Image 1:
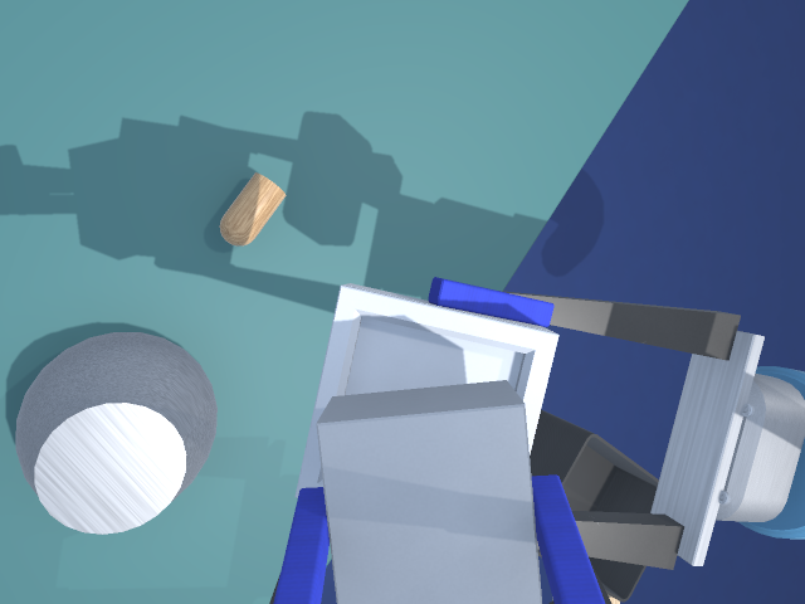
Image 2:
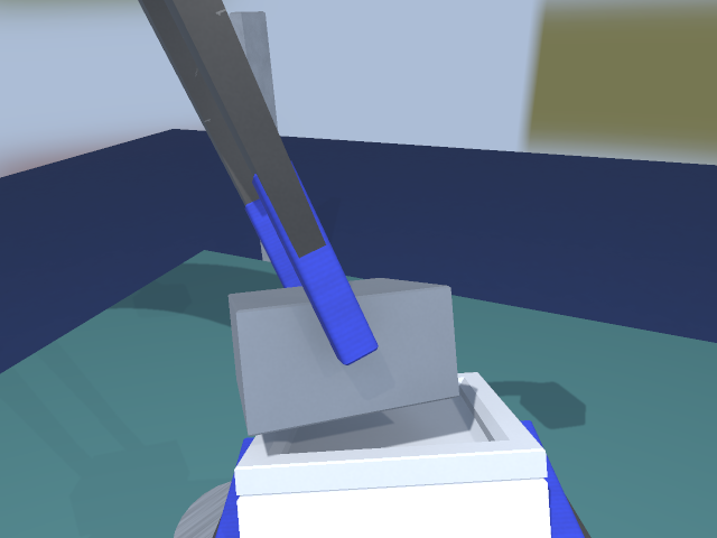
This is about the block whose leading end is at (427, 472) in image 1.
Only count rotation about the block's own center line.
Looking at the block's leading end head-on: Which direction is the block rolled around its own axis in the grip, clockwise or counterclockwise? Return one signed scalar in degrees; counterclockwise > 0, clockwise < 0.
-2
